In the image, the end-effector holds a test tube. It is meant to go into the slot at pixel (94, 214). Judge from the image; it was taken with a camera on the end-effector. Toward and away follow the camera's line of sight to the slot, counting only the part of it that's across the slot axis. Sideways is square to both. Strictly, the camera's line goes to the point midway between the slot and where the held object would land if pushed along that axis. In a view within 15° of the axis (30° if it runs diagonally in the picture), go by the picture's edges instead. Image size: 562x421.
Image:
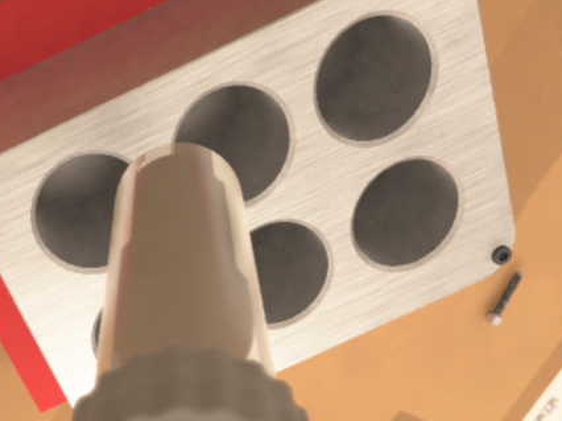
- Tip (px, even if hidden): (178, 203)
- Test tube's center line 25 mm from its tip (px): (180, 252)
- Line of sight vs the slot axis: 22°
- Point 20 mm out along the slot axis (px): (108, 244)
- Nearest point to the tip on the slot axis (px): (119, 267)
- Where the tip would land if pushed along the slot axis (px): (146, 157)
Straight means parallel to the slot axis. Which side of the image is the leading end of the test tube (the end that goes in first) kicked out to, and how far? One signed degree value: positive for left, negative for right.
-12°
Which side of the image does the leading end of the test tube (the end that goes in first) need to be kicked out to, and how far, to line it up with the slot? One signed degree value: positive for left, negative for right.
12°
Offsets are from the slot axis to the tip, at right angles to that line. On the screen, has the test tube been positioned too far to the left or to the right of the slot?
It has been positioned too far to the right.
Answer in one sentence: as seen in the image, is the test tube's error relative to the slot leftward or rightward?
Its error is rightward.
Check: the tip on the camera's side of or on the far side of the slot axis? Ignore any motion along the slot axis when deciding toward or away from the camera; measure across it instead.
Camera's side
